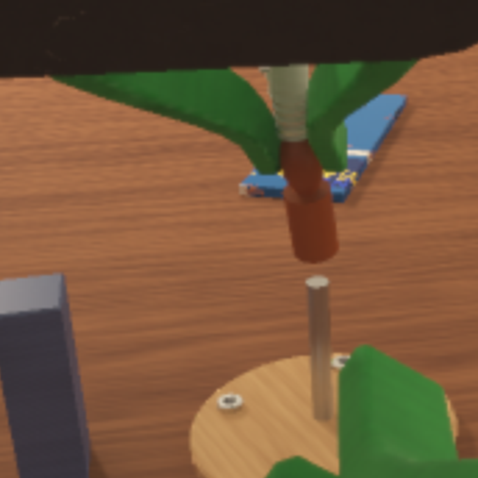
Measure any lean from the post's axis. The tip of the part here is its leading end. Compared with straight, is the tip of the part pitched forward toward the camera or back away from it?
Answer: The tip is pitched back away from the camera.

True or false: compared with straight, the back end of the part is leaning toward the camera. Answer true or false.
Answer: true

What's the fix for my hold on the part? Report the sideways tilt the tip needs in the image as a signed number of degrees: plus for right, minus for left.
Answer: -5°
